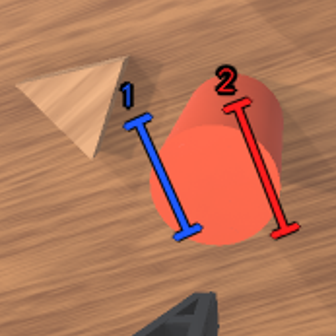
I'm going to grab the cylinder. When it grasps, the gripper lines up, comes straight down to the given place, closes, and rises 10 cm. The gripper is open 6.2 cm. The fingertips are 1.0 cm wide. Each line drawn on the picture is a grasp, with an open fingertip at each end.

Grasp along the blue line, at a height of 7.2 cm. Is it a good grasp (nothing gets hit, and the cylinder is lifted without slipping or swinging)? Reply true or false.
false
